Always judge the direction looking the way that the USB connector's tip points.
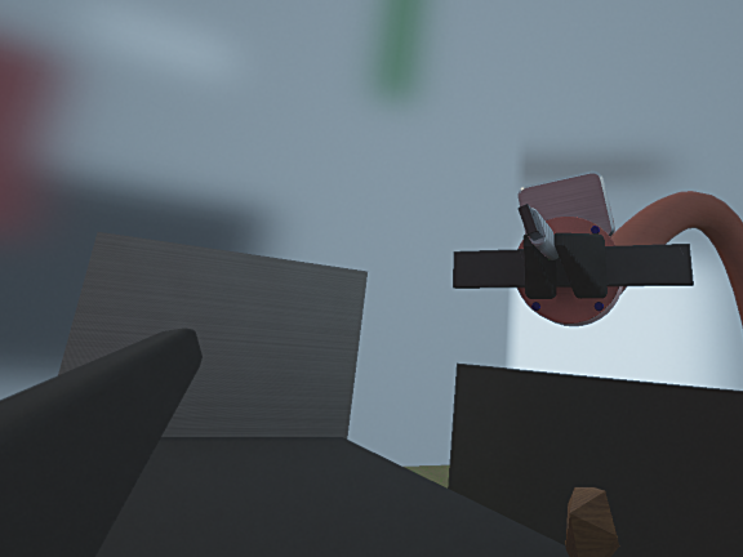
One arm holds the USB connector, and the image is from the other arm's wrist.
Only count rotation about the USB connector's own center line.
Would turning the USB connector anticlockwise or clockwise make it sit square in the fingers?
Anticlockwise
